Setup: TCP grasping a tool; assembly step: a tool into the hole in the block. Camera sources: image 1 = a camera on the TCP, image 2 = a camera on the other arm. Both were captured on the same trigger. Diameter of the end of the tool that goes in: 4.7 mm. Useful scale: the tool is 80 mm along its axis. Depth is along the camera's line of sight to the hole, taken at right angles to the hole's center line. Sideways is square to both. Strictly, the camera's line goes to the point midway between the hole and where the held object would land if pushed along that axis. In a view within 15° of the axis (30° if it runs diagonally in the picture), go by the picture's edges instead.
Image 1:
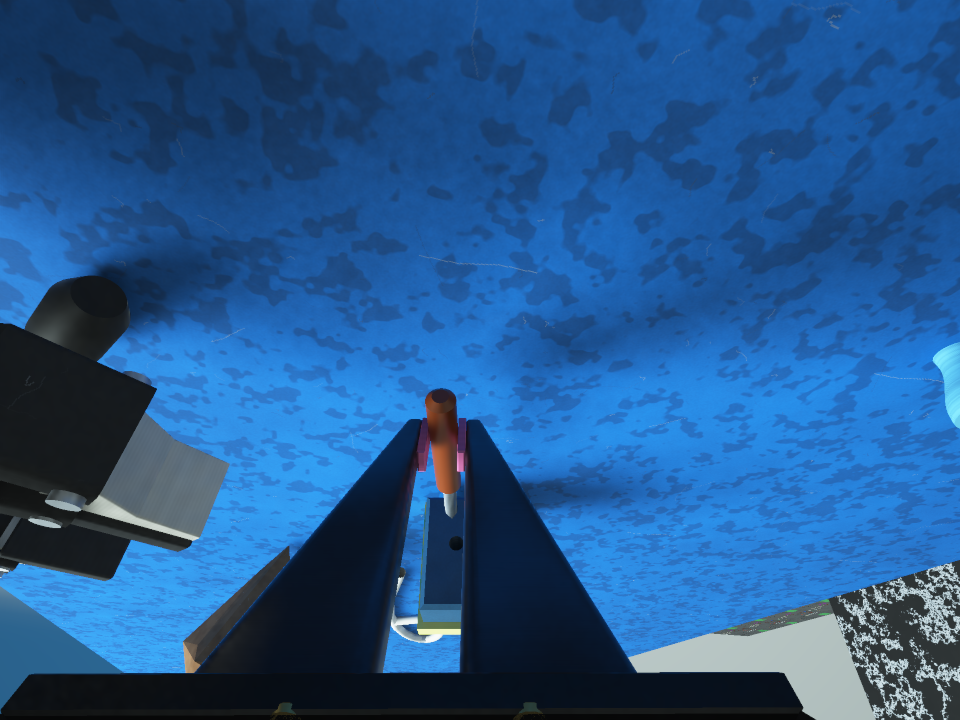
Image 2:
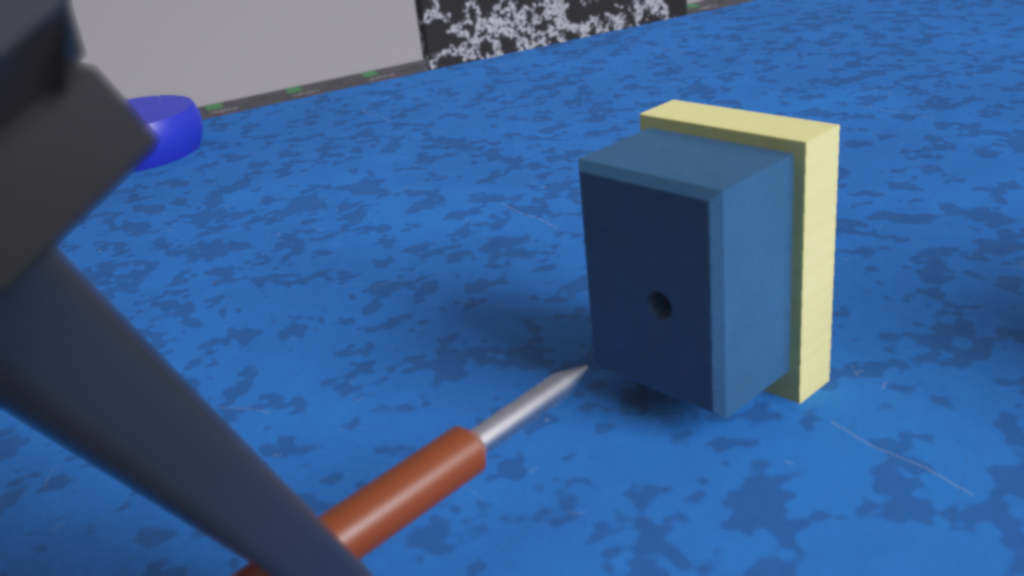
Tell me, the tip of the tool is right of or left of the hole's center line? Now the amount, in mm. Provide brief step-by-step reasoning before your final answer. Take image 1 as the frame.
Tip at [452, 517], hole at [456, 543]
Gap along the axis ≈ 22.5 mm
Pushed straight in, it lands at [453, 537]
Its miss has a component of 2.4 px left
Scale that way ≈ 2.34 px/mm
Offset = 2.4 / 2.34 = 1.0 mm
=> 1.0 mm left
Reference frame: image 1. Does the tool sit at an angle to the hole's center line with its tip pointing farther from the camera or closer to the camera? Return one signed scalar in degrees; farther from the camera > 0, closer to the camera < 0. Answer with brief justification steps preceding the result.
Tip at [452, 517]
50 mm back along its center line: [445, 452]
If it were straight, that would be at [448, 457]
The difference has a component of 5.5 px farther from the camera
At about 2.8 px/mm, that's 5.5 / 2.8 = 2.0 mm
Its rear end leans asin(2.0 / 50) = 2° that way, so its tip points closer to the camera
=> -2
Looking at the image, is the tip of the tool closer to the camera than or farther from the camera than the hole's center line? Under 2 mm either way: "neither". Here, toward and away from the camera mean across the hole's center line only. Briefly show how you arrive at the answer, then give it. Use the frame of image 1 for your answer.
Image 1: tip at [452, 517], hole at [456, 543]
Image 2: tip at [586, 366], hole at [659, 305]
Let g be the gap along the axis, d the offset away from image 1's camera, and s the offset to the right in image 1
s ≈ -1.0 mm
In image 1 it looks 9.7 mm out along the axis: 0.32 g + 0.95 d + 0.01 s = 9.7
In image 2 it looks 16.8 mm out along the axis: 0.73 g + 0.38 d + 0.56 s = 16.8
Solving: g = 22.4 mm, d = 2.7 mm
=> Farther
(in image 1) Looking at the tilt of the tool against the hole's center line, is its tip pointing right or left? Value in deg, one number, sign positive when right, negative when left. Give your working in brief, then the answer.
Tip at [452, 517]
50 mm back along its center line: [445, 452]
If it were straight, that would be at [448, 457]
The difference has a component of 2.1 px left
At about 3.14 px/mm, that's 2.1 / 3.14 = 0.7 mm
Its rear end leans asin(0.7 / 50) = 1° that way, so its tip points right
=> 1
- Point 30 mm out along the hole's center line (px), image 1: [454, 516]
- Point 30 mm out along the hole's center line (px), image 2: [551, 370]
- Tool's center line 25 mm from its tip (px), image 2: [487, 435]
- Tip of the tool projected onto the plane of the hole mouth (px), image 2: [664, 318]
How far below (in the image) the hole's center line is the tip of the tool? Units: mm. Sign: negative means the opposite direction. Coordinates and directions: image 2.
2.6
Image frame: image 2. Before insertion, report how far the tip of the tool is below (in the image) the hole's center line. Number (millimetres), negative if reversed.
2.6
